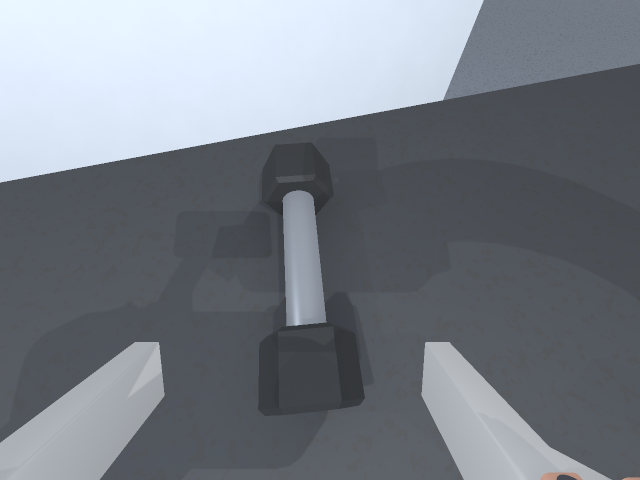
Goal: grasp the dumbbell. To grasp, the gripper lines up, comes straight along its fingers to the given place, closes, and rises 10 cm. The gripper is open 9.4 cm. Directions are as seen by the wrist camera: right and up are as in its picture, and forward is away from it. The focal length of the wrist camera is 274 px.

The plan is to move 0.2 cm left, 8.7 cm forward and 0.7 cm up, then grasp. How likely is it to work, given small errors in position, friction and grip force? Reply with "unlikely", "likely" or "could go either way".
could go either way

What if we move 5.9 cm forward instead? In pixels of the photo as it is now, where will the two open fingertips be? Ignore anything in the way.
(220, 321) and (384, 321)

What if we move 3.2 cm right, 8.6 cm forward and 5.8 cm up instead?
(282, 223) and (422, 223)

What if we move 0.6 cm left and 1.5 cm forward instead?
(168, 352) and (394, 352)

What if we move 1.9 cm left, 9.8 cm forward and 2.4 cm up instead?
(214, 271) and (345, 271)

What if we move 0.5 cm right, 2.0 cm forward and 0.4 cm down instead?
(200, 357) and (417, 357)

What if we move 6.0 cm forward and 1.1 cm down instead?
(221, 339) and (384, 339)
